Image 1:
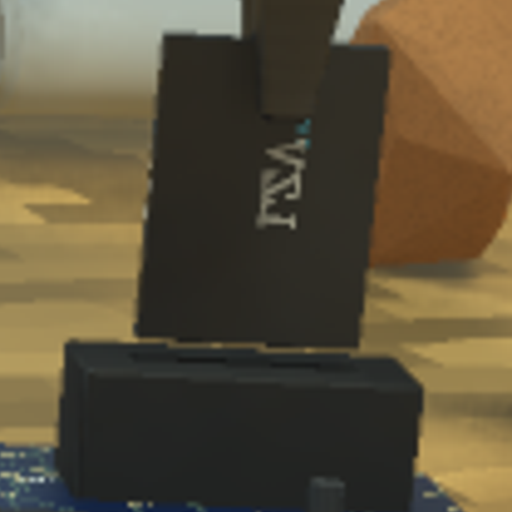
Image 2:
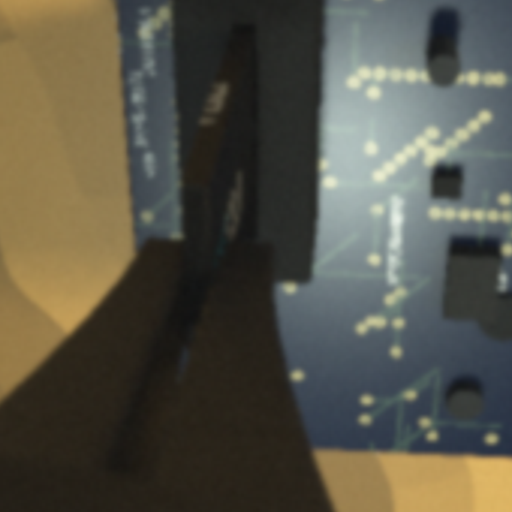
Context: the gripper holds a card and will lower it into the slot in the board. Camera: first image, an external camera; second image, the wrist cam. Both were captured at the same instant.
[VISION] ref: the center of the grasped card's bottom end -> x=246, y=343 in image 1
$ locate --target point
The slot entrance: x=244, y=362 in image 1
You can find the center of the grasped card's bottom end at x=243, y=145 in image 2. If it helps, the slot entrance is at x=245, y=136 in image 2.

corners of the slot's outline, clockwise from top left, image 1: x=129, y=353, x=353, y=366, x=358, y=371, x=133, y=359
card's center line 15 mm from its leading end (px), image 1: x=260, y=202
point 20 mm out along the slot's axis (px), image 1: x=263, y=174
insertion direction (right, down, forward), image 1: [-0.09, 0.96, 0.27]
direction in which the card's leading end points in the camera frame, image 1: [-0.09, 0.96, 0.27]
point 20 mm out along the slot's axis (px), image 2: x=221, y=233
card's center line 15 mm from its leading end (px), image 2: x=225, y=216
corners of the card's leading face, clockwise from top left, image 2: x=231, y=32, x=252, y=33, x=254, y=246, x=235, y=245
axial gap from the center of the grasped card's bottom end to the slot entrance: 2.0 mm
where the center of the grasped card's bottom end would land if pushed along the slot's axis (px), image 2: x=245, y=136
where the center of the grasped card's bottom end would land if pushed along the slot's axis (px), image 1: x=244, y=362
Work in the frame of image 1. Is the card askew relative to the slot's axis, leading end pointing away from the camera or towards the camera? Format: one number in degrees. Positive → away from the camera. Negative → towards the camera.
0
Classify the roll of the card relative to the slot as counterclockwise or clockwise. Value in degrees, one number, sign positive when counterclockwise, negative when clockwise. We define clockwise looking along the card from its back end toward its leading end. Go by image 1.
0
